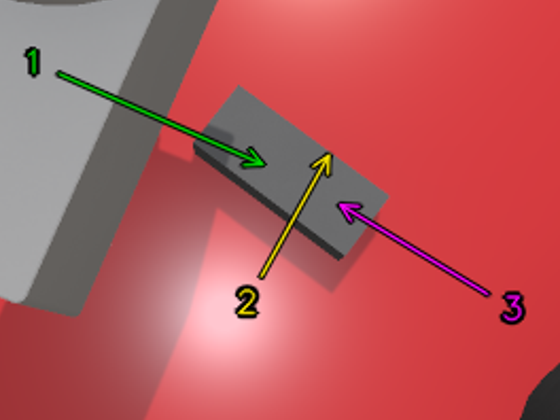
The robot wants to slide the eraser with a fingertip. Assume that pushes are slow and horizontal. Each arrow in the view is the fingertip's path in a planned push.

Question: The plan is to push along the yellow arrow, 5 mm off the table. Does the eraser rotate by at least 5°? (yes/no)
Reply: yes
